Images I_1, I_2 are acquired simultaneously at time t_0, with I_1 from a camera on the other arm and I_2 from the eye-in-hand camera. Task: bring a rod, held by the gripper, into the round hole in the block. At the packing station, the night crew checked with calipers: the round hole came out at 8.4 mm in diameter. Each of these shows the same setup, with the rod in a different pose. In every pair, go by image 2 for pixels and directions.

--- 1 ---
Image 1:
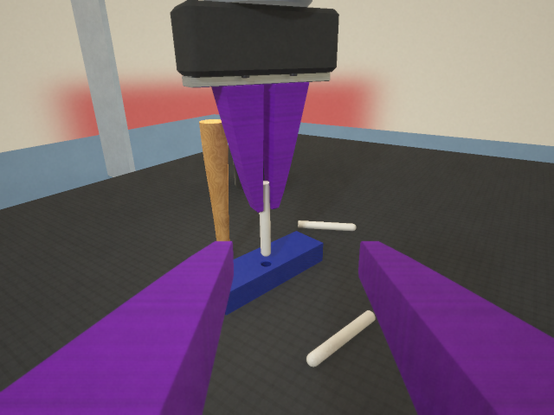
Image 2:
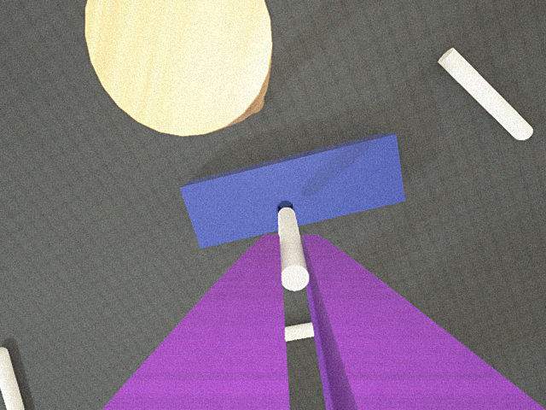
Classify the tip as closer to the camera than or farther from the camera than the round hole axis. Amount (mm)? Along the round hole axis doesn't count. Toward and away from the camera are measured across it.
0.0 mm

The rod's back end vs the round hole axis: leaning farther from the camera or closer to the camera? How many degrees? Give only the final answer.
0°

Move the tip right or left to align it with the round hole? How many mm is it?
0.0 mm

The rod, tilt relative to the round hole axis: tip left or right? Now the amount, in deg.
0°

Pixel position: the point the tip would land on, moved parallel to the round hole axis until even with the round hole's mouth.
(285, 209)

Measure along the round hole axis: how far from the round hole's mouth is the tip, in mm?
7.2 mm

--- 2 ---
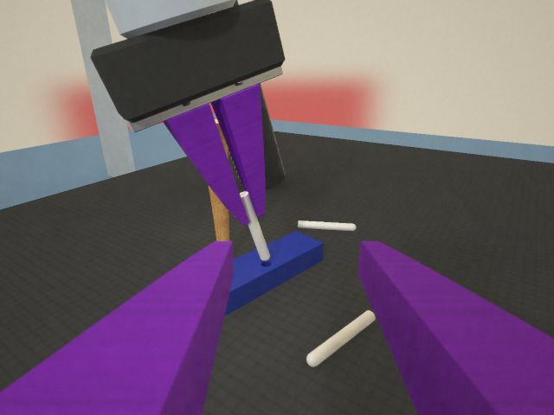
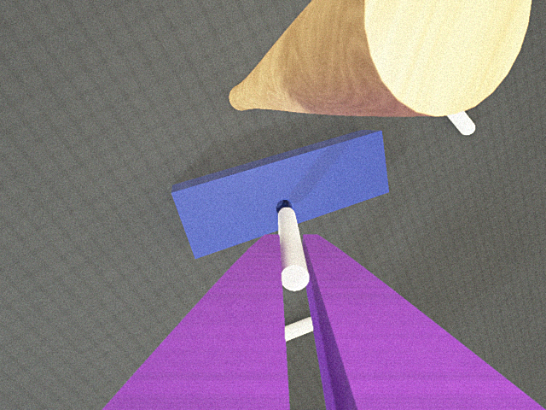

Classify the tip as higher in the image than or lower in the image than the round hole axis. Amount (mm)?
lower, 1.4 mm

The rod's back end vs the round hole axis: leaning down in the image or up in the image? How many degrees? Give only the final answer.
down, 1°

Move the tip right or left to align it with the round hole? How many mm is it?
right, 0.7 mm

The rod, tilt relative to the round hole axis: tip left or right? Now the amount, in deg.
right, 16°

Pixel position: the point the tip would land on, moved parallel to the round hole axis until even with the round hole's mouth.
(283, 210)

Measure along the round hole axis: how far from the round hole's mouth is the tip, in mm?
4.6 mm
